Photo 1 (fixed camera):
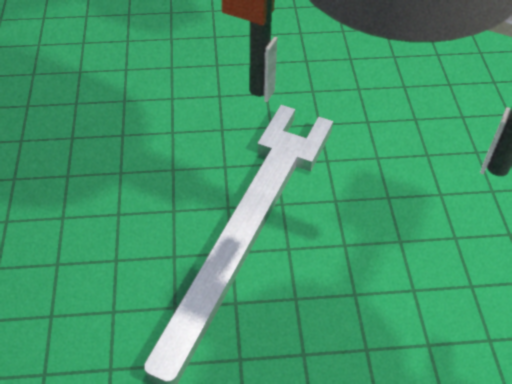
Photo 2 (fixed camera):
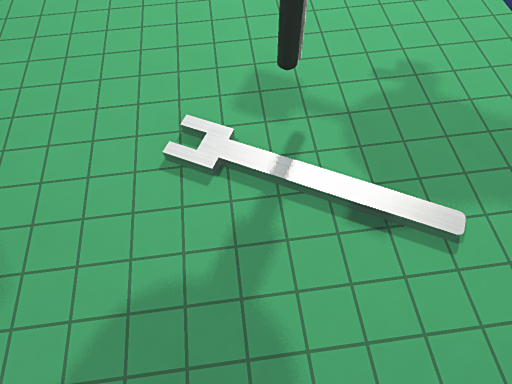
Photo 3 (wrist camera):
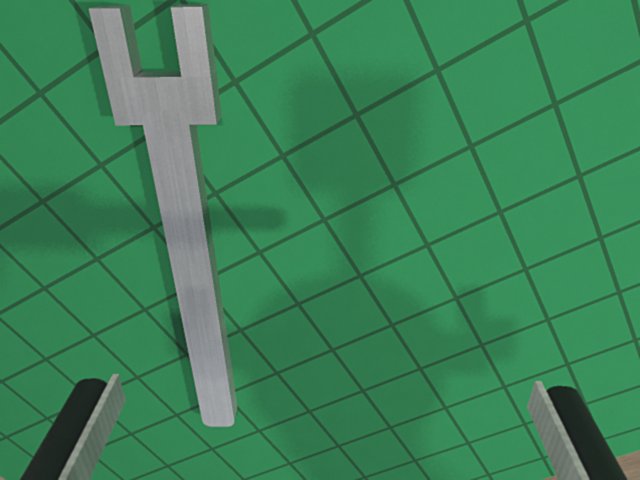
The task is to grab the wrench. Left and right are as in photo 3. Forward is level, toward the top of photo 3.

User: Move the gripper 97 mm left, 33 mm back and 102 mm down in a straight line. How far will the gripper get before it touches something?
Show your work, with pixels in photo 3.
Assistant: Path of the gripper's tip: [325, 390] to [119, 269]
Height above the table: 93 mm to -9 mm
After 132 mm, a finger hits the table at [242, 268].
Answer: About 132 mm
